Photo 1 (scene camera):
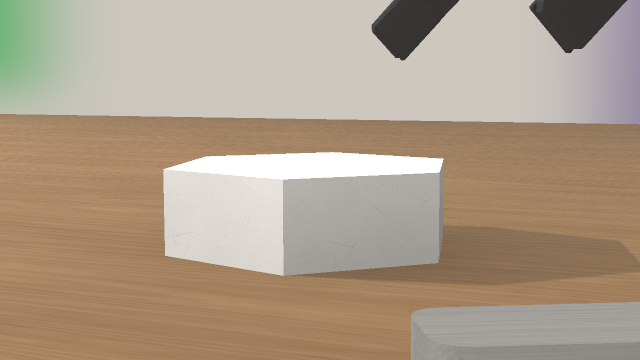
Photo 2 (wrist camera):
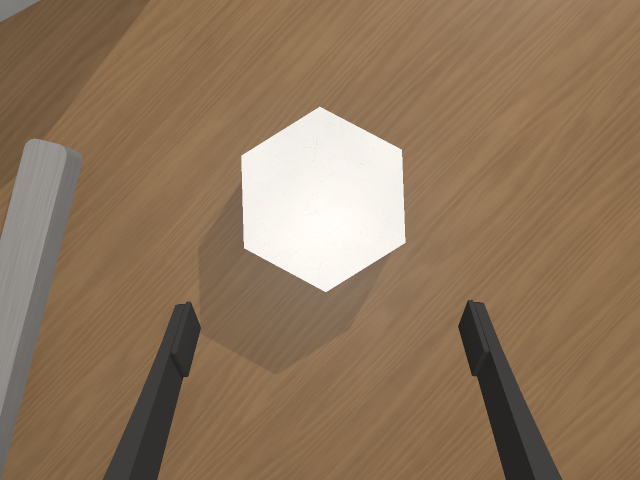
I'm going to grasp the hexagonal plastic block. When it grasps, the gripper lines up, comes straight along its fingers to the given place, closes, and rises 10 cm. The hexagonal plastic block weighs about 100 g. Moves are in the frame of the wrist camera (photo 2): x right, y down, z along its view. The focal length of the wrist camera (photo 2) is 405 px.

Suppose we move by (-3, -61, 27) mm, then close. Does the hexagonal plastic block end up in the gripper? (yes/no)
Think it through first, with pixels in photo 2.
Open fingertips: (208, 163) and (432, 160)
Their height above the table: 34 mm
Way in: clear.
Between the pads: nothing. They close 6 mm short of it.
Answer: no
